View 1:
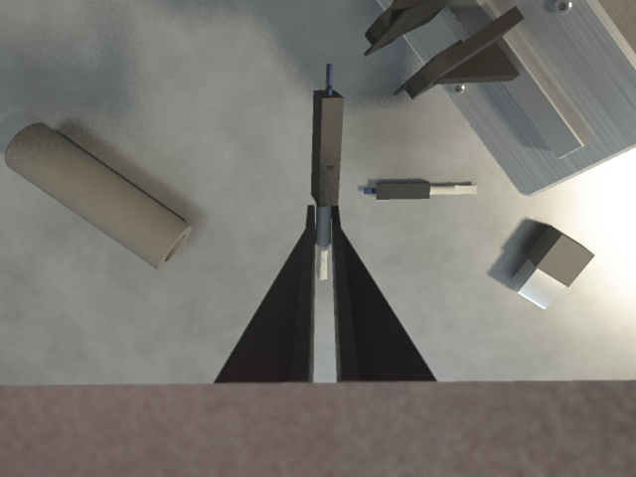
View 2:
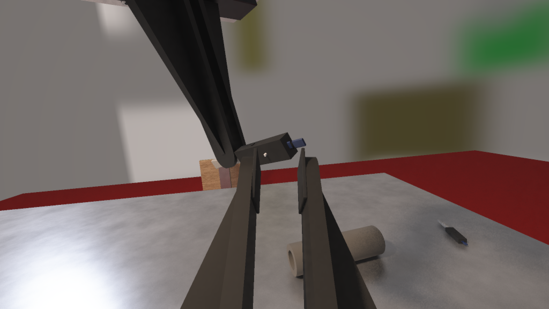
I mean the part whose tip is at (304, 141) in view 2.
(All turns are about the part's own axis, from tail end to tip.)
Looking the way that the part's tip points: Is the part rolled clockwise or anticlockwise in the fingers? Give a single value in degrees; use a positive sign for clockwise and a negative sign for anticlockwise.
+15

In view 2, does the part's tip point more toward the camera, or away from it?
toward
